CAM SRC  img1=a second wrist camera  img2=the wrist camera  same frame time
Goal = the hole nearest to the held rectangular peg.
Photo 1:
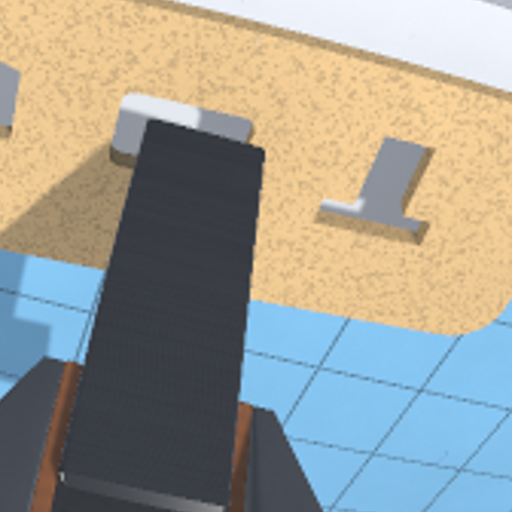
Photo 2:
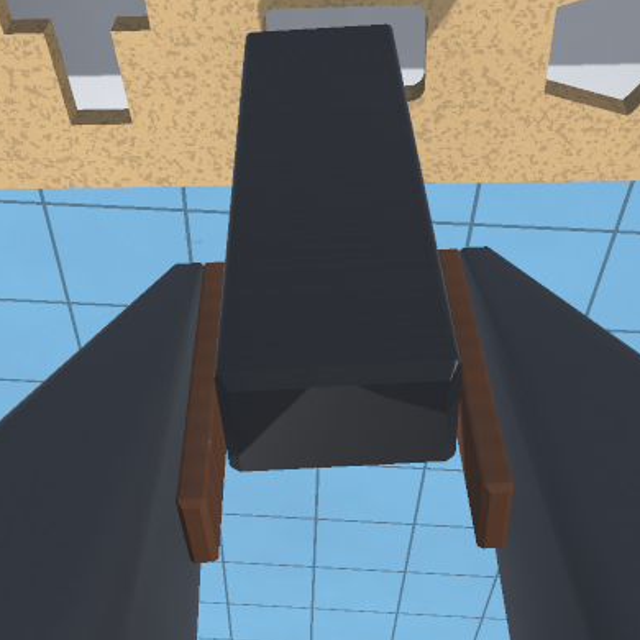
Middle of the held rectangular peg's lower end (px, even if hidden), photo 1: (199, 156)
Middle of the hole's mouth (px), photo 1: (180, 142)
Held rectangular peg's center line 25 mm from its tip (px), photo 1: (179, 259)
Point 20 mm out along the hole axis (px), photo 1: (175, 214)
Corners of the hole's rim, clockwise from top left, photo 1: (124, 90), (258, 121), (233, 191), (106, 163)
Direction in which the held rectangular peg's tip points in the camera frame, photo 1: [0.02, -0.70, 0.71]
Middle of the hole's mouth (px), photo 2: (345, 56)
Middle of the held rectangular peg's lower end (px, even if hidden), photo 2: (320, 66)
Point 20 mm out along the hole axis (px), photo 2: (341, 136)
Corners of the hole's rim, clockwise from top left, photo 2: (260, 9), (428, 4), (424, 101), (270, 104)
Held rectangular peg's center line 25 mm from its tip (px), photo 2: (325, 157)
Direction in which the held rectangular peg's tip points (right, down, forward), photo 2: [-0.02, -0.65, 0.76]
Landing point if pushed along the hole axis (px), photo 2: (321, 56)
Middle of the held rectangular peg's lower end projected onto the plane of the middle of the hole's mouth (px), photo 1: (200, 147)

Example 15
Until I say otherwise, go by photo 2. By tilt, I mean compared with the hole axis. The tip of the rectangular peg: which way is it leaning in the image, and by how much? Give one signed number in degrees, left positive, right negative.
4°

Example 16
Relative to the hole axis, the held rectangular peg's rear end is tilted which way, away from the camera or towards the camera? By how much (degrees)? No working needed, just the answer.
6° towards

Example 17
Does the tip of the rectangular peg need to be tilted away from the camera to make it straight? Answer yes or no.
no

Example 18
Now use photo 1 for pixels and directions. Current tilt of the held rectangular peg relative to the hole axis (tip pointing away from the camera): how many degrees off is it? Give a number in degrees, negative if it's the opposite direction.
-4

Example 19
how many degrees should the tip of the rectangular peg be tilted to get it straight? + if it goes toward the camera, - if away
-4°
